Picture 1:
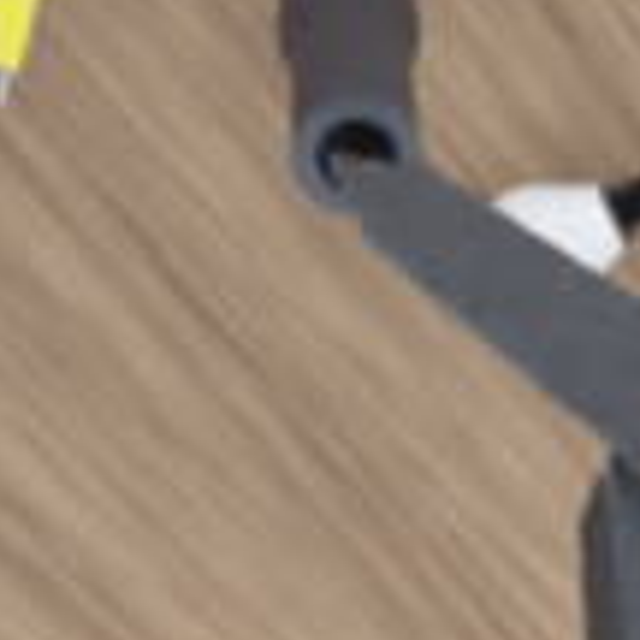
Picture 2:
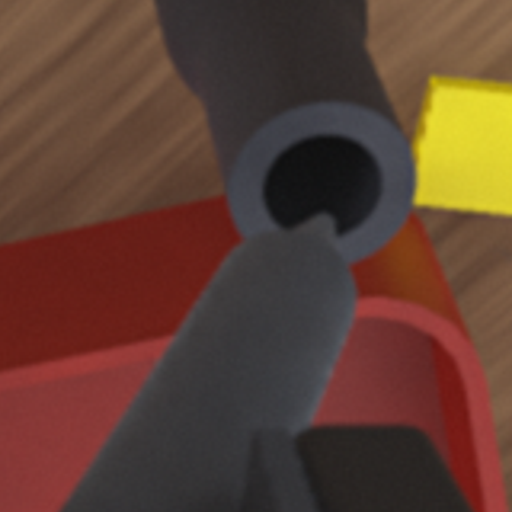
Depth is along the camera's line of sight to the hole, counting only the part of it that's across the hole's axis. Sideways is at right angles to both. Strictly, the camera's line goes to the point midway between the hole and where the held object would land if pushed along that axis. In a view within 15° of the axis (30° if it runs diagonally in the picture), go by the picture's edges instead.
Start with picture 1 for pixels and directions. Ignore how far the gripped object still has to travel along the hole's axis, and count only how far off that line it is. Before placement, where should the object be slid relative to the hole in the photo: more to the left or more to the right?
It should be slid more to the right.

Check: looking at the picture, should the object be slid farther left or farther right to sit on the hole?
Farther right

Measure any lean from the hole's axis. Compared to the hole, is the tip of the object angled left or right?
Left.

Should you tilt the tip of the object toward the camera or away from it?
toward

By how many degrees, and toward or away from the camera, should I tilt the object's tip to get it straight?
13 degrees, toward the camera.

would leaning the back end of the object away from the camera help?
yes
